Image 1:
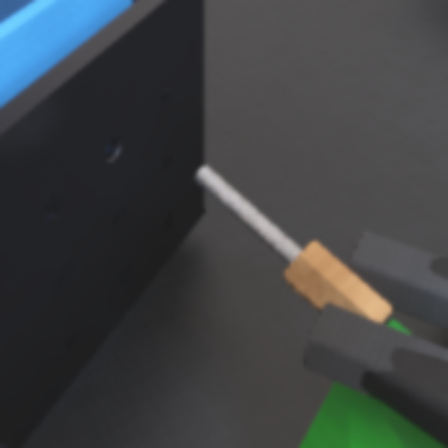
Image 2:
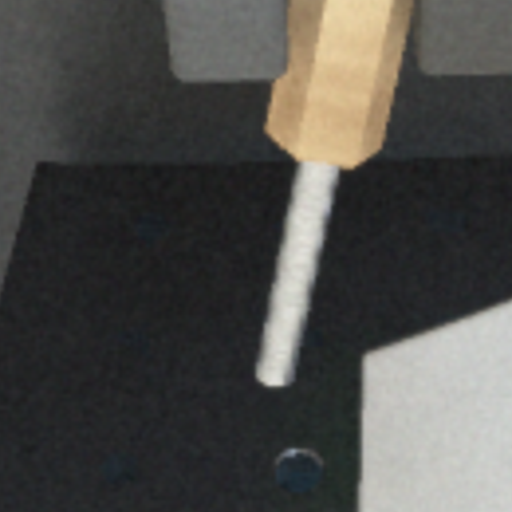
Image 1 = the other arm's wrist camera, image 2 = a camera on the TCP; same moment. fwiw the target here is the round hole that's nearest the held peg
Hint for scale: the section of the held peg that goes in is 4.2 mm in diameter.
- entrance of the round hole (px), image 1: (113, 148)
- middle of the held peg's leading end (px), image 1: (201, 173)
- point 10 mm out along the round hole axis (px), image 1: (149, 161)
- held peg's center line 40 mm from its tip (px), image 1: (339, 296)
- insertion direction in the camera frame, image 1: [-0.87, -0.28, 0.39]
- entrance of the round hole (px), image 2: (298, 471)
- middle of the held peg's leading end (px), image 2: (274, 374)
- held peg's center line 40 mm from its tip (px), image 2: (344, 36)
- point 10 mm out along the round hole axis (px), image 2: (295, 431)
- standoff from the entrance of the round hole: 22.3 mm
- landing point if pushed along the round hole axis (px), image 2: (283, 471)
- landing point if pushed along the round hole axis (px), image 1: (117, 143)
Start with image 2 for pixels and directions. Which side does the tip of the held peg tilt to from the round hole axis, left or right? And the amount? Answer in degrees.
left, 13 degrees
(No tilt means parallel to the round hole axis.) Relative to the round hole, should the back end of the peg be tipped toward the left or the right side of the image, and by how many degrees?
Toward the left side, 13 degrees
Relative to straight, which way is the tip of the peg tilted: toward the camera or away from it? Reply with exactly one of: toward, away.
toward
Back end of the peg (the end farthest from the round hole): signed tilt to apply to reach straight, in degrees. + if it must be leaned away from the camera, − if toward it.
-17°
